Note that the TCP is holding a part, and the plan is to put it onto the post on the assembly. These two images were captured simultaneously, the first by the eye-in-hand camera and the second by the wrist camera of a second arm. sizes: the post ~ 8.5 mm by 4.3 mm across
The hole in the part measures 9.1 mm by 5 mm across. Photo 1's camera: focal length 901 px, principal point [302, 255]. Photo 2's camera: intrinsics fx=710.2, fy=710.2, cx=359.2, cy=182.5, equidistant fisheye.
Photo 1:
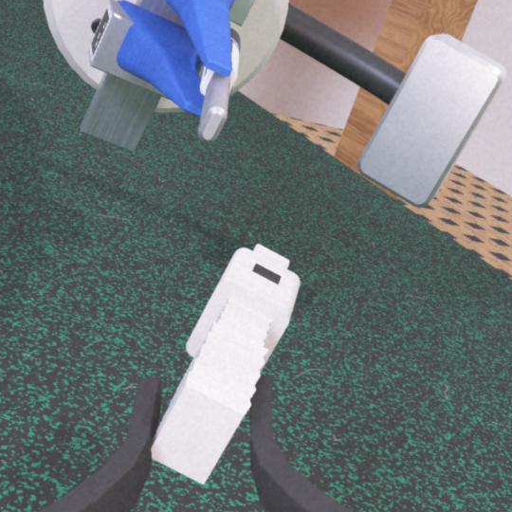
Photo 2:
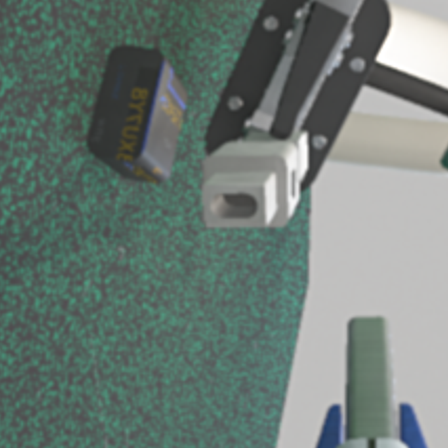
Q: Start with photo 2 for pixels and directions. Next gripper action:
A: Swing the part's tail end 3° to the left and 10° toward the viewer, pivoting on its leading end. Move the part 29.0 mm to the right and 19.3 mm away from the viewer. Then guide it straight on.
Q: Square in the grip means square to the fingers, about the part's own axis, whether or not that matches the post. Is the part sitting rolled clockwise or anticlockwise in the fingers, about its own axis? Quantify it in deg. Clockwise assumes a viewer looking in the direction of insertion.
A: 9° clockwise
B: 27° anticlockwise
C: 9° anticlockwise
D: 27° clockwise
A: D
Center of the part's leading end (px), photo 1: [261, 274]
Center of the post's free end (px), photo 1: [212, 126]
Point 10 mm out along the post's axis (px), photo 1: [209, 141]
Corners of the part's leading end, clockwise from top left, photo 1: [257, 242], [290, 260], [265, 305], [232, 288]
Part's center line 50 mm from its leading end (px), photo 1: [219, 377]
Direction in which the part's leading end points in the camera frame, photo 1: [0.10, -0.33, 0.94]
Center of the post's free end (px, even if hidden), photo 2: [368, 322]
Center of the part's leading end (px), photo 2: [234, 205]
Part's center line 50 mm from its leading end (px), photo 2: [270, 161]
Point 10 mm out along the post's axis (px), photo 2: [367, 296]
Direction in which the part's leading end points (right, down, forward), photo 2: [-0.02, 0.20, -0.98]
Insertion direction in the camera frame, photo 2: [0.00, 0.37, -0.93]
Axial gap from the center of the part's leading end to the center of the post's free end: 3.0 mm
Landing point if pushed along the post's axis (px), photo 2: [231, 212]
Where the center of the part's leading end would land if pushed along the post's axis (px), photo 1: [261, 268]
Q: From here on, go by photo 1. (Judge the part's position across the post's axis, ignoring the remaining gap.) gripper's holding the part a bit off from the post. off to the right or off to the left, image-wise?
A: to the right
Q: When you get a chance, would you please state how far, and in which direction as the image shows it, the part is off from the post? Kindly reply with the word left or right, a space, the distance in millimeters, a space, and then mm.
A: right 12.2 mm
